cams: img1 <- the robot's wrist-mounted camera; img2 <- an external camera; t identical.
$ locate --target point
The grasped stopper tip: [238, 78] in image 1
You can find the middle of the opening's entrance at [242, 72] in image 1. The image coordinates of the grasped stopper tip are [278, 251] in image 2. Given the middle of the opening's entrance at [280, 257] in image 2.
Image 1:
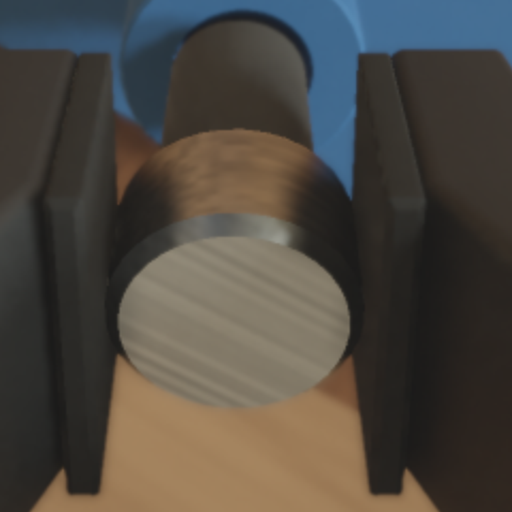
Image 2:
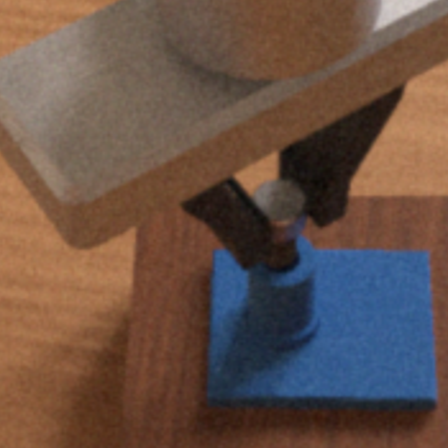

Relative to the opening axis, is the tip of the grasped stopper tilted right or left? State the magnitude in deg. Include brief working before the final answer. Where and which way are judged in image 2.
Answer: Tip at [278, 251]
20 mm back along its center line: [278, 215]
If it were straight, that would be at [277, 213]
The difference has a component of 1.3 px right
At about 3.35 px/mm, that's 1.3 / 3.35 = 0.4 mm
Its rear end leans asin(0.4 / 20) = 1° that way, so its tip points left
Final answer: Left, 1°
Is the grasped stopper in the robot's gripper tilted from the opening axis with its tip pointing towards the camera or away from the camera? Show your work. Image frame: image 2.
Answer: Tip at [278, 251]
20 mm back along its center line: [278, 215]
If it were straight, that would be at [277, 213]
The difference has a component of 2.7 px towards the camera
At about 2.71 px/mm, that's 2.7 / 2.71 = 1.0 mm
Its rear end leans asin(1.0 / 20) = 3° that way, so its tip points away from the camera
Final answer: Away
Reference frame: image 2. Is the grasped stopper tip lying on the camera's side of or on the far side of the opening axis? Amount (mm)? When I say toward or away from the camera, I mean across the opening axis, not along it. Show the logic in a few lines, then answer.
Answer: Image 2: tip at [278, 251], opening at [280, 257]
Image 1: tip at [238, 78], opening at [242, 72]
Let g be the gap along the axis, d the offset away from image 2's camera, and s the offset to the right in image 2
s ≈ -0.8 mm
In image 2 it looks 1.9 mm out along the axis: 0.57 g + 0.82 d = 1.9
In image 1 it looks 0.5 mm out along the axis: 0.5 g - 0.72 d + 0.49 s = 0.5
Solving: g = 2.6 mm, d = 0.5 mm
Final answer: Far side, 0.5 mm
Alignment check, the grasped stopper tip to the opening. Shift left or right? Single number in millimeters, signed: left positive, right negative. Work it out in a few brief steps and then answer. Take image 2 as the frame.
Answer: Tip at [278, 251], opening at [280, 257]
Gap along the axis ≈ 2.5 mm
Pushed straight in, it lands at [278, 256]
Its miss has a component of 2.7 px left
Scale that way ≈ 3.24 px/mm
Offset = 2.7 / 3.24 = 0.8 mm
Final answer: -0.8
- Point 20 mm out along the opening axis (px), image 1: [244, 213]
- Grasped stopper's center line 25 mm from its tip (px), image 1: [234, 287]
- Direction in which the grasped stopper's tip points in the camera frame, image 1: [0.01, -0.47, 0.88]
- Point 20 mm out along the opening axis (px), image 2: [280, 219]
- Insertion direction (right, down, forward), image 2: [0.10, 0.61, 0.78]
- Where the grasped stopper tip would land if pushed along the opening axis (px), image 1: [238, 63]
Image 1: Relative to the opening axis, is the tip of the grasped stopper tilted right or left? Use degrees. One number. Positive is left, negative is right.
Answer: -1
